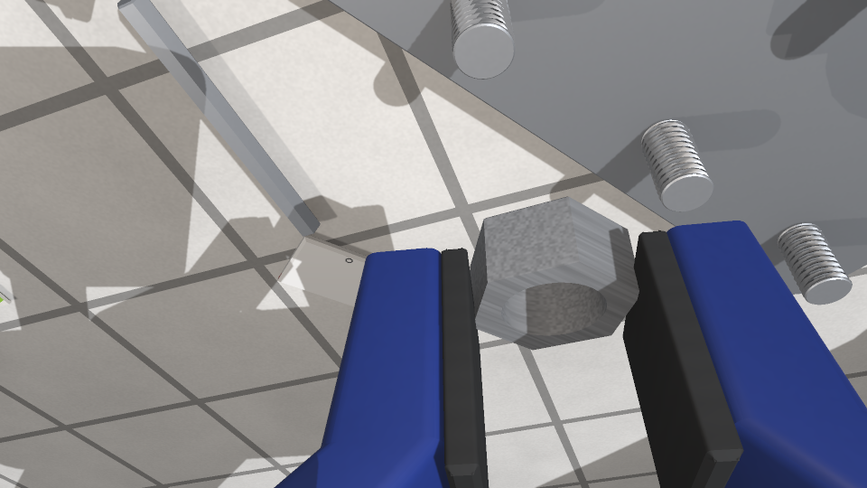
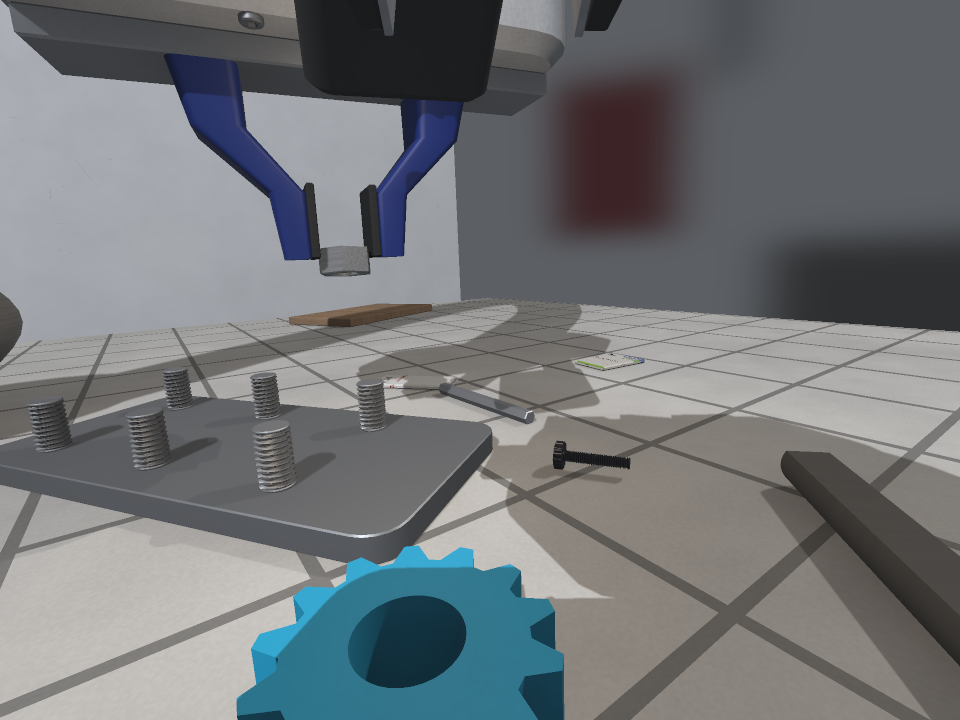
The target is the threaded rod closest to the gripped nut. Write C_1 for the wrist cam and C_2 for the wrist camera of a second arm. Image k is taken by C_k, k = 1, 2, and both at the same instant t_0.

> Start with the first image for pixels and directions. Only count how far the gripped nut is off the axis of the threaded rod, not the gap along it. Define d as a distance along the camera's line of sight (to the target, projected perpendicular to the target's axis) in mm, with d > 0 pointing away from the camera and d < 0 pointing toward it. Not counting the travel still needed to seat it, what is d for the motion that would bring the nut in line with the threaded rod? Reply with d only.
-2
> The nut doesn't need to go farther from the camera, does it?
No, it doesn't.
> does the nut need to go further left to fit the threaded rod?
yes
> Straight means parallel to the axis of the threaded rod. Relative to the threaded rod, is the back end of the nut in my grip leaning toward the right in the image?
No
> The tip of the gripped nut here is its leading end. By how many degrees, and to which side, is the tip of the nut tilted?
2° to the right
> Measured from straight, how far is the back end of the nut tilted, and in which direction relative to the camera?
6°, away from the camera
